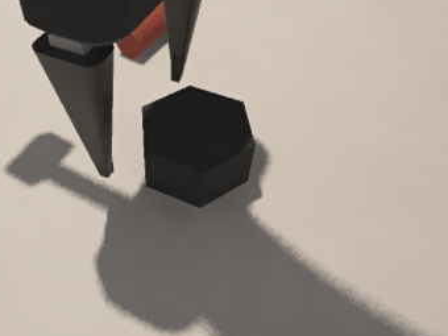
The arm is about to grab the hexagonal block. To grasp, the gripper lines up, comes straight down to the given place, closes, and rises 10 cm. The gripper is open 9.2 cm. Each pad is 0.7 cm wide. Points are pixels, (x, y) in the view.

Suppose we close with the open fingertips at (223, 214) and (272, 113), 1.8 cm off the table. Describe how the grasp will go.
A finger catches its edge, and pushes it aside.
